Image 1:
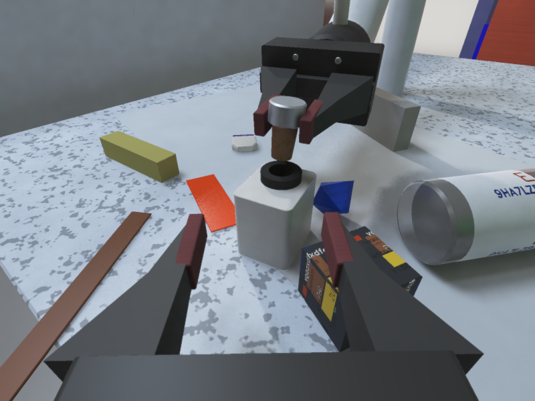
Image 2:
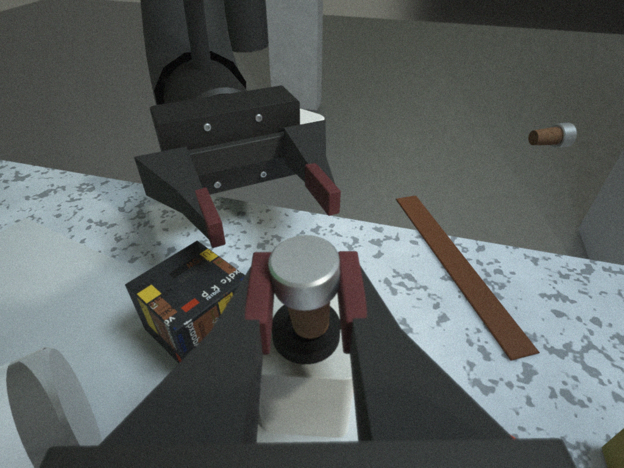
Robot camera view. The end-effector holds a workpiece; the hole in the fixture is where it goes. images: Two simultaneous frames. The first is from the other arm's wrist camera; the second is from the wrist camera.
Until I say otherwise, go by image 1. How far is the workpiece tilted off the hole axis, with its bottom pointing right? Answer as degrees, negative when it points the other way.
-5
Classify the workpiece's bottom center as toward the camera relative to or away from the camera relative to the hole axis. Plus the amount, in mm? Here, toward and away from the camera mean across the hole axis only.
Away, 5.5 mm
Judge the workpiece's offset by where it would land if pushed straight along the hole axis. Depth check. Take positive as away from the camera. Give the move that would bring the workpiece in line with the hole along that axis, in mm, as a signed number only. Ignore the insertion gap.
-5.5
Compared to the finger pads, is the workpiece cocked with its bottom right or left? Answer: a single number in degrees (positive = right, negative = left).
-4
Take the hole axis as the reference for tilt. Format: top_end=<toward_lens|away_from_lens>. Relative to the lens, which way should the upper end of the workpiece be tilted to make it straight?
top_end=toward_lens
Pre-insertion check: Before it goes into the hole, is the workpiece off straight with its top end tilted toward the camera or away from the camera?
Its top end is tilted 2° away from the camera.
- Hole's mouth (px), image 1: [281, 170]
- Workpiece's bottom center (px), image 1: [281, 156]
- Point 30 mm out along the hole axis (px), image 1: [282, 130]
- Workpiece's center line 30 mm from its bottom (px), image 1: [286, 114]
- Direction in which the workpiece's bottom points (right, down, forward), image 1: [-0.08, 0.82, 0.56]
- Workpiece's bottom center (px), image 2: [310, 322]
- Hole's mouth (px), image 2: [306, 324]
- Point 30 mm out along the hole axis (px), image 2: [305, 276]
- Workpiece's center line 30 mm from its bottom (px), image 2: [305, 274]
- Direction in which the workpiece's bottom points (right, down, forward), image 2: [0.06, 0.71, 0.70]
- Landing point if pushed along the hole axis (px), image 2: [310, 334]
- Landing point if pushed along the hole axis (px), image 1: [281, 166]
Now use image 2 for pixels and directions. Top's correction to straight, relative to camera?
3° away from the camera.
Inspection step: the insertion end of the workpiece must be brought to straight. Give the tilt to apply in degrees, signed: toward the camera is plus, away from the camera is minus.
3°
